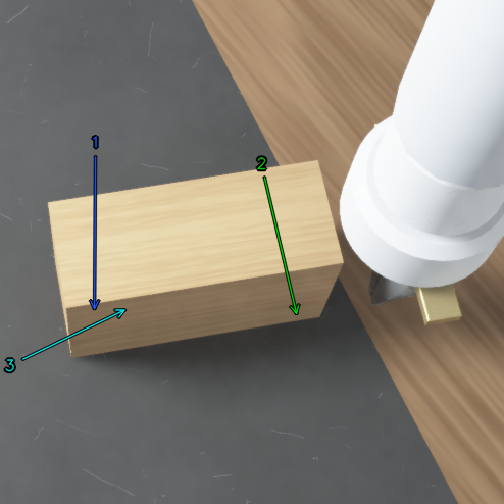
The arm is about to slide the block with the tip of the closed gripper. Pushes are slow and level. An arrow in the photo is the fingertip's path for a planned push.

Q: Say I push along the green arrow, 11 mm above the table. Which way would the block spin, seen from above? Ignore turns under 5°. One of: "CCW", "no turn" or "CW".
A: CW
